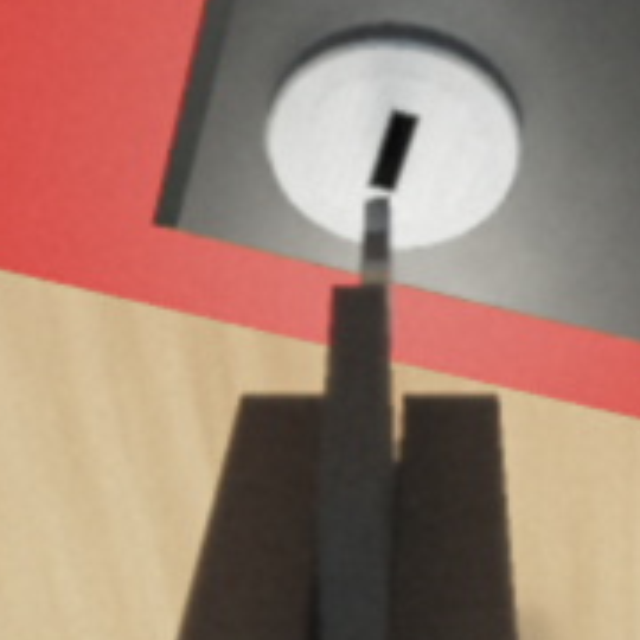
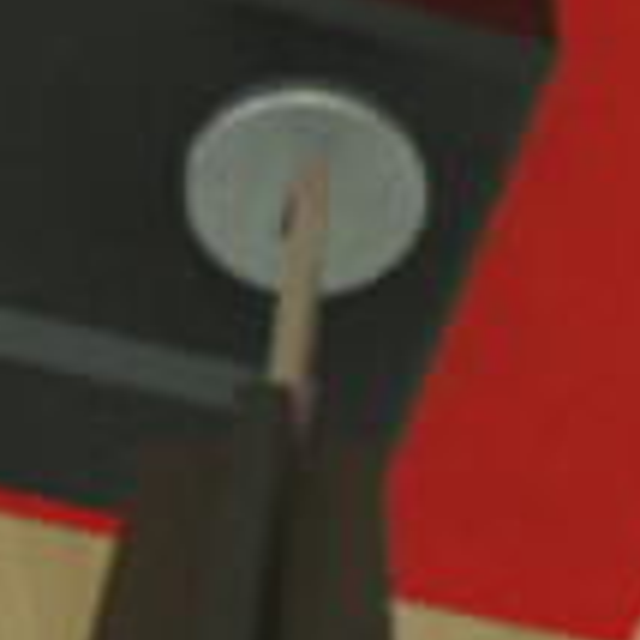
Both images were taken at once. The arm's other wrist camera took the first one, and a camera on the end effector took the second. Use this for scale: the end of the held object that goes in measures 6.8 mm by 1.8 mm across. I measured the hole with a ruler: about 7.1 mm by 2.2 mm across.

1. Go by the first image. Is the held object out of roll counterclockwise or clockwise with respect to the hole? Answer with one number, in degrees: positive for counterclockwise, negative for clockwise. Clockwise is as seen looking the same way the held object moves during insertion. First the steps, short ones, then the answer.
Across its tip, its midline runs from (365, 209) to (392, 208)
Matched to the hole, that would run from (365, 206) to (391, 212)
So it's rolled about 18° counterclockwise
Answer: +18
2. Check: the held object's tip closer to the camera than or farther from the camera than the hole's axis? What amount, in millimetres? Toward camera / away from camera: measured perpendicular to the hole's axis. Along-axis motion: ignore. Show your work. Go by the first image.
The first image: tip at (378, 209), hole at (393, 151)
The second image: tip at (317, 169), hole at (304, 201)
Let g be the gap along the axis, d the offset away from the first image's camera, and s the offset to the right in the first image
s ≈ -0.6 mm
In the first image it looks 4.1 mm out along the axis: 0.6 g + 0.8 d = 4.1
In the second image it looks -2.3 mm out along the axis: 0.57 g - 0.82 d - 0.02 s = -2.3
Solving: g = 1.6 mm, d = 3.9 mm
Answer: farther, 3.9 mm
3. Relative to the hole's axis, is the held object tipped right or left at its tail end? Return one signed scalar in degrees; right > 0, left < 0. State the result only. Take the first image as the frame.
+2
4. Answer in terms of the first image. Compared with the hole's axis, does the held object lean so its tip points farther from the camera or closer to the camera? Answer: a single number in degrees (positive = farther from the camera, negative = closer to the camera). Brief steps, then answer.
If it were straight, the held object would be seen about 38° from end-on
It's seen about 29° from end-on
Its tail end leans 38 - 29 = 9° closer to the camera, so its tip points farther from the camera
Answer: +9
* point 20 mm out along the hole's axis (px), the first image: (374, 344)
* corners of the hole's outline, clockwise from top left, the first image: (391, 107), (422, 115), (395, 194), (365, 186)
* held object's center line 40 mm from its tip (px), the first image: (366, 566)
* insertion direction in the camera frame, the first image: [0.00, -0.66, 0.76]
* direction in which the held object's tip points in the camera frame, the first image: [-0.05, -0.52, 0.85]
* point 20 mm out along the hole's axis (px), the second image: (291, 376)
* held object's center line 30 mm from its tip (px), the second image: (275, 505)
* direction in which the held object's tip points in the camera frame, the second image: [0.05, -0.75, 0.65]
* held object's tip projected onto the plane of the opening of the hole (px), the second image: (317, 157)
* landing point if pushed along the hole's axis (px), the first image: (380, 195)
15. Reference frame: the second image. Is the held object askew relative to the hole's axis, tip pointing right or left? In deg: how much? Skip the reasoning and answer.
right, 2°
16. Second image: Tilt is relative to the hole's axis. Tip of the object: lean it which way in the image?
Left
